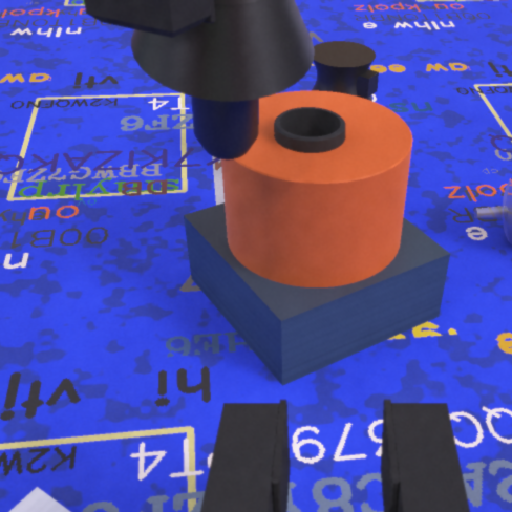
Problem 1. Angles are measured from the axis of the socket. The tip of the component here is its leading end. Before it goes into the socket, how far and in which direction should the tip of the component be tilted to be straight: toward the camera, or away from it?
11.1° toward the camera

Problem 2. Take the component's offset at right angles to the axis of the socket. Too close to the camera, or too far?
Too close.

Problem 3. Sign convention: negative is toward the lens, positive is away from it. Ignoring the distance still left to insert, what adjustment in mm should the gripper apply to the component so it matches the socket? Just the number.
27.6

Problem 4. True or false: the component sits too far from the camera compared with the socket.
False

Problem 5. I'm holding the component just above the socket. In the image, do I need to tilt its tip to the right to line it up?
Yes

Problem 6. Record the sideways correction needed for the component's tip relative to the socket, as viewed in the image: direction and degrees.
Right, 3.0°

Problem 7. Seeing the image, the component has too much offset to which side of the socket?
The left
